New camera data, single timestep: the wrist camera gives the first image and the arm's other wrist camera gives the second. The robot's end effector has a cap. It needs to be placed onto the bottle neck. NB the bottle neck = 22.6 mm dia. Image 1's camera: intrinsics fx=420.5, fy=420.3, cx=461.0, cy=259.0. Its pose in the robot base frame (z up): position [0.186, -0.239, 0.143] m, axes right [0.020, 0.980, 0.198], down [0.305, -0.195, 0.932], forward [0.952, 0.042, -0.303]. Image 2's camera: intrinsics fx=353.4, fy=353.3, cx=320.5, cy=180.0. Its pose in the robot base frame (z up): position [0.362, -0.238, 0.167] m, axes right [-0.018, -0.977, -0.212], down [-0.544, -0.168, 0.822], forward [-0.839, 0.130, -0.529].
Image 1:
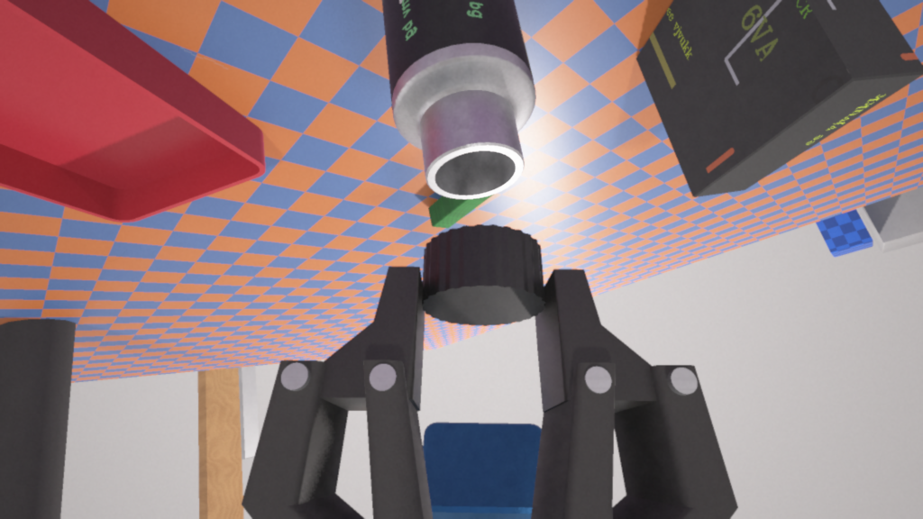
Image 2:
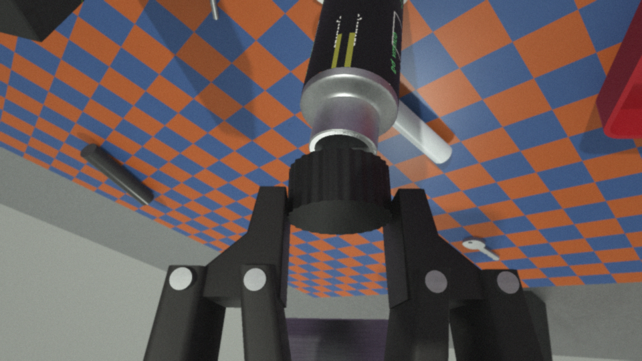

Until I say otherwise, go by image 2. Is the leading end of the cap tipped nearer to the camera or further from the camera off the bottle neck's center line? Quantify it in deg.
5 degrees nearer
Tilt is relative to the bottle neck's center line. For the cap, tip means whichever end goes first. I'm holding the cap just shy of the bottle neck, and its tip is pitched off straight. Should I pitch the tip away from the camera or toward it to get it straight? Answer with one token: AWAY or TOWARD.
AWAY
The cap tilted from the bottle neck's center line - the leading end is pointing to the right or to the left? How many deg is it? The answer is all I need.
8 degrees left
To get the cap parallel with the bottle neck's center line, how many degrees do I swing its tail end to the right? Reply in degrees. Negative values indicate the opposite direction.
-8
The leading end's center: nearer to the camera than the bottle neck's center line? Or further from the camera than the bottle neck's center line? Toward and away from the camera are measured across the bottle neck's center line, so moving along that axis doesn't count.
nearer
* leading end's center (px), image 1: (482,253)
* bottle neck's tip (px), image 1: (475,175)
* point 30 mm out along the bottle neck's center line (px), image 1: (496,303)
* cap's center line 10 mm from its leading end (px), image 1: (482,292)
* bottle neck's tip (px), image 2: (342,152)
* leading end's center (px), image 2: (338,172)
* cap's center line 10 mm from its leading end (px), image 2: (339,206)
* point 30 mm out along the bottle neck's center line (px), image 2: (330,237)
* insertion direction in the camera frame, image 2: [0.15, -0.85, 0.50]
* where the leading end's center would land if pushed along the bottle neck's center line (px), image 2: (344,131)
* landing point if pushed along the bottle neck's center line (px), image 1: (473,198)
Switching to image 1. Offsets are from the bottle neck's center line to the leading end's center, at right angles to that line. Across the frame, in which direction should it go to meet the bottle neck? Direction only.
right
